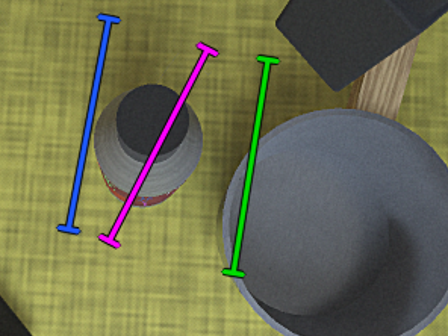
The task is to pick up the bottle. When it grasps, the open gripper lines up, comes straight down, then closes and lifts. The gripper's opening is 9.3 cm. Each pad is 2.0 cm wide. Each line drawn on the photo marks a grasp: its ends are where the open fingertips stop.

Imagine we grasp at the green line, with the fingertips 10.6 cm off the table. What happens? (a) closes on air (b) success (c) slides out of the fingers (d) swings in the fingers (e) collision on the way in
a
